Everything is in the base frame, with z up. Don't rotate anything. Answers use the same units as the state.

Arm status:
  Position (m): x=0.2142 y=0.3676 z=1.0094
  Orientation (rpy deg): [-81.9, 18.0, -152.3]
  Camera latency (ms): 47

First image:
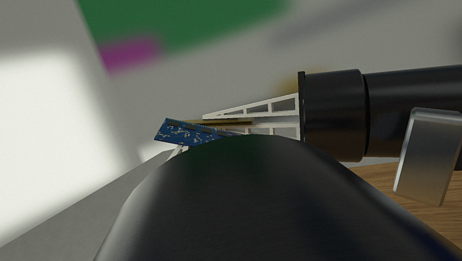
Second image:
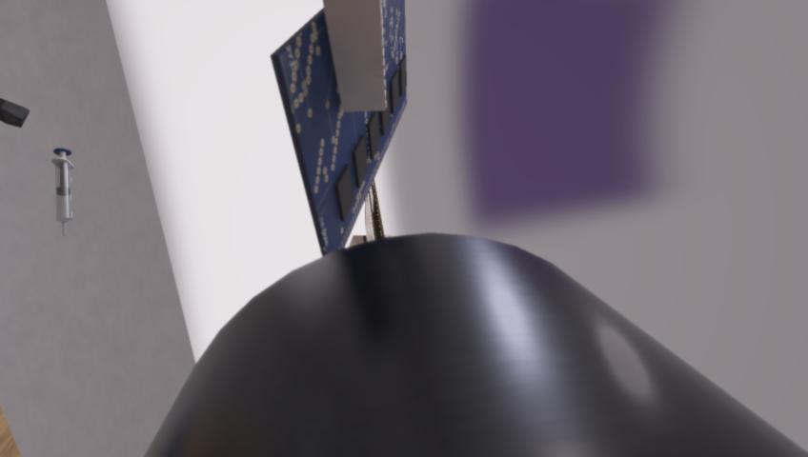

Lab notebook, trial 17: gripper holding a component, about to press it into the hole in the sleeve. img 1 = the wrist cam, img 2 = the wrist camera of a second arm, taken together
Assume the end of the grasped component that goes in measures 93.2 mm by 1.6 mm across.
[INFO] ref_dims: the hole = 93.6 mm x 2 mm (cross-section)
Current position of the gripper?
x=0.2142 y=0.3676 z=1.0094
